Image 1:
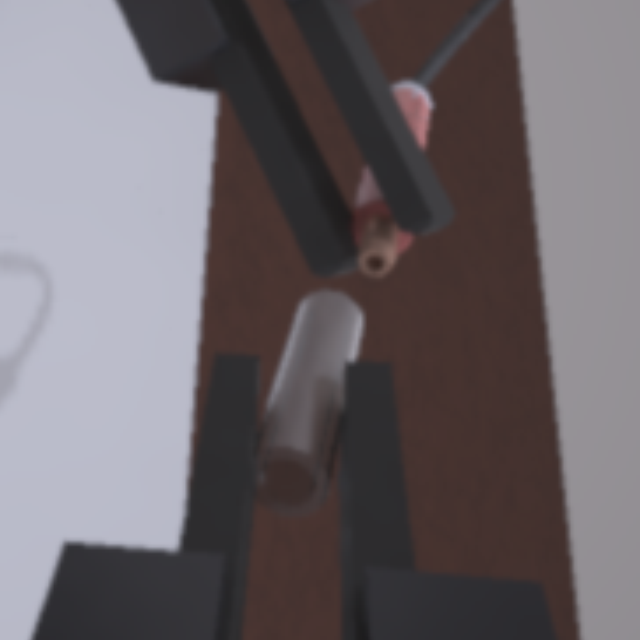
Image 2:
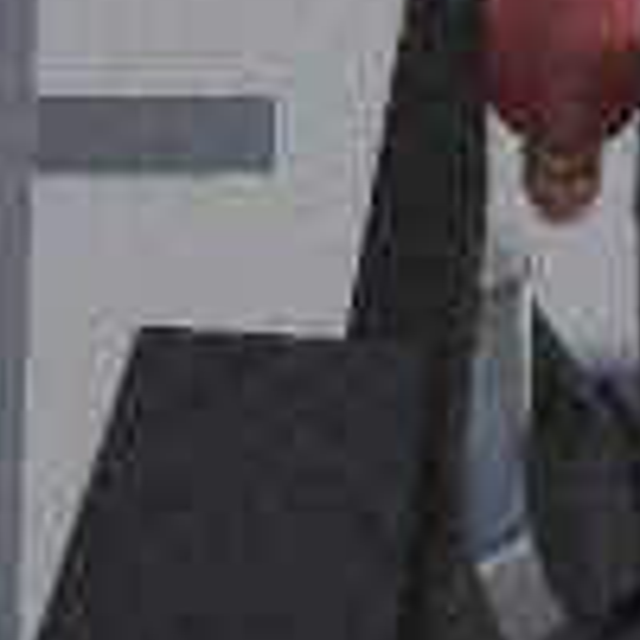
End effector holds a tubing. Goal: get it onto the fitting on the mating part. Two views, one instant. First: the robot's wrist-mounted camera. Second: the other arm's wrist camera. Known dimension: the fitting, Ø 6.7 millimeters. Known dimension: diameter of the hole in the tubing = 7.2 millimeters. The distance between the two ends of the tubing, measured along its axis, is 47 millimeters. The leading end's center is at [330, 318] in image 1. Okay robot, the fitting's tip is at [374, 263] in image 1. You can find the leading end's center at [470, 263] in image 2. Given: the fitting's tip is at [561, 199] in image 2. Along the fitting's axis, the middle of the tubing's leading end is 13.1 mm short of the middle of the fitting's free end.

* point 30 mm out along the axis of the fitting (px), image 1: [359, 342]
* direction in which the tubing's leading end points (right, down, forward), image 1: [0.28, -0.35, 0.89]
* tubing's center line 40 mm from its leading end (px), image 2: [477, 457]
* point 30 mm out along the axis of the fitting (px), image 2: [556, 367]
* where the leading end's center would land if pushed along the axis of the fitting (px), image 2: [467, 185]
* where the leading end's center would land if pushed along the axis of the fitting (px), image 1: [338, 286]
